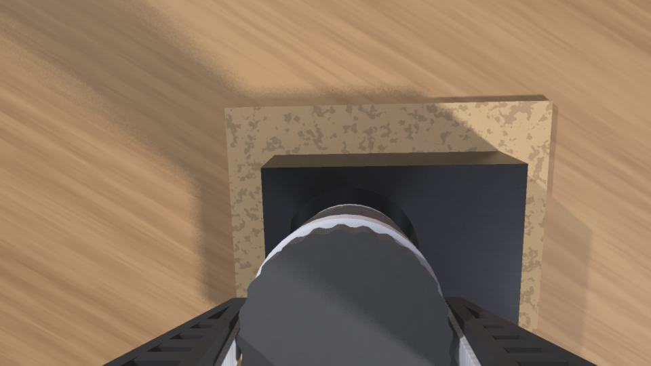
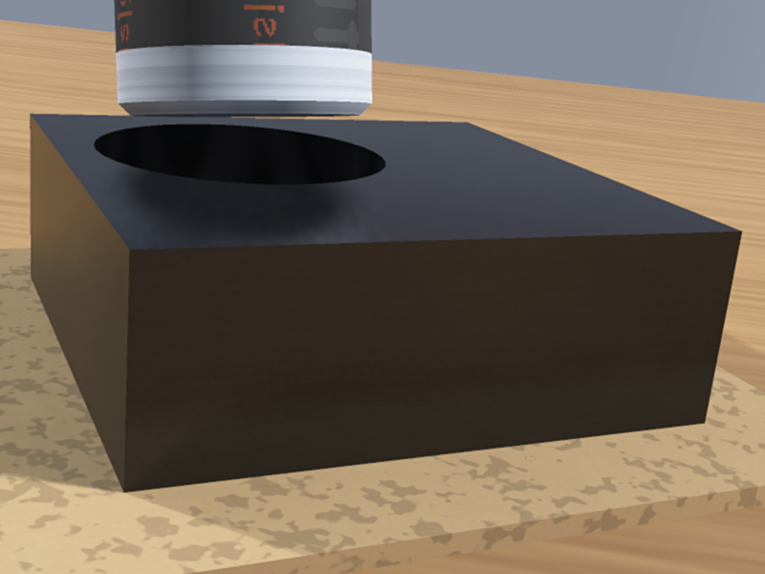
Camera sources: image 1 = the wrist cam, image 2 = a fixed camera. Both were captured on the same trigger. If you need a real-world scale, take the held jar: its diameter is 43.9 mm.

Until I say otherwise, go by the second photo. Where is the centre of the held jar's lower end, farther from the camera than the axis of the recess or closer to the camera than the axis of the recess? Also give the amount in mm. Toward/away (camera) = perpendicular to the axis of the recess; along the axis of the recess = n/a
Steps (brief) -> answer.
The second photo: leading end at x=246, y=115, recess at x=242, y=150
The first photo: leading end at x=350, y=264, recess at x=350, y=254
Let g be the gap along the axis, d the offset away from the second photo's camera, and s the offset to the right in the second photo
s ≈ 0.4 mm
In the second photo it looks 6.2 mm out along the axis: 0.98 g + 0.2 d = 6.2
In the first photo it looks 3.5 mm out along the axis: 0.34 g - 0.9 d + 0.28 s = 3.5
Solving: g = 6.6 mm, d = -1.3 mm
Final answer: 1.3 mm closer
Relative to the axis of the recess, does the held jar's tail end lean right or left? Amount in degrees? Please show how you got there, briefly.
Leading end at x=246, y=115
10 mm back along its center line: x=245, y=57
If it were straight, that would be at x=250, y=57
The difference has a component of 4.3 px left
At about 5.81 px/mm, that's 4.3 / 5.81 = 0.7 mm
Its tail end leans asin(0.7 / 10) = 4° that way, so its leading end points right
Final answer: 4 degrees left
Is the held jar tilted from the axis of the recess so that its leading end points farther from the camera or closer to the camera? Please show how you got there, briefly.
Leading end at x=246, y=115
10 mm back along its center line: x=245, y=57
If it were straight, that would be at x=250, y=57
The difference has a component of 1.2 px farther from the camera
At about 0.68 px/mm, that's 1.2 / 0.68 = 1.8 mm
Its tail end leans asin(1.8 / 10) = 10° that way, so its leading end points closer to the camera
Final answer: Closer
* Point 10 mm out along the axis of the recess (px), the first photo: x=350, y=264
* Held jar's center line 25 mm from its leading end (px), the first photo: x=349, y=278
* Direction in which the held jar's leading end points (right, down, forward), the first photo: [0.07, 0.00, 1.00]
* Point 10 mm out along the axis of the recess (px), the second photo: x=245, y=94
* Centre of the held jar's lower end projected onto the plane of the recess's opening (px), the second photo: x=244, y=152
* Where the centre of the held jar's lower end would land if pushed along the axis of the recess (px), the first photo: x=350, y=257
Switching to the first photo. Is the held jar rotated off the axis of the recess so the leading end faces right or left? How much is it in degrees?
1 degree right
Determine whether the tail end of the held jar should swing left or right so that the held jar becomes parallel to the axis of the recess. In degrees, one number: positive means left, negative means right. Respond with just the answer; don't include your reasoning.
-1
